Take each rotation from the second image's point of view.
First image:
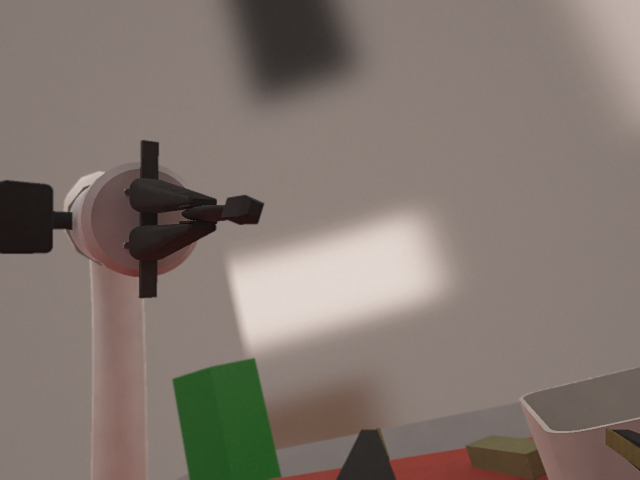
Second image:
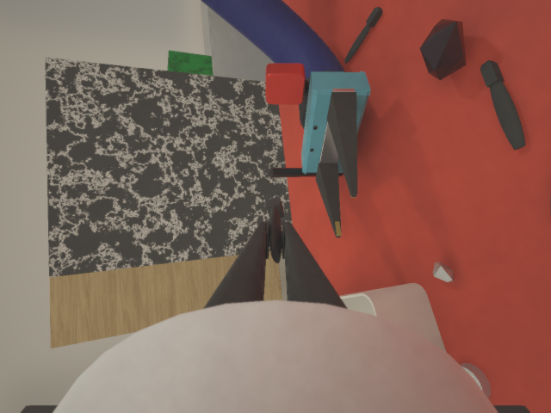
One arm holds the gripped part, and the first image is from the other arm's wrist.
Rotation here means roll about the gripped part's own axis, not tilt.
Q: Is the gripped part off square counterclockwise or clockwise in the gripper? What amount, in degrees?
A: counterclockwise, 18°
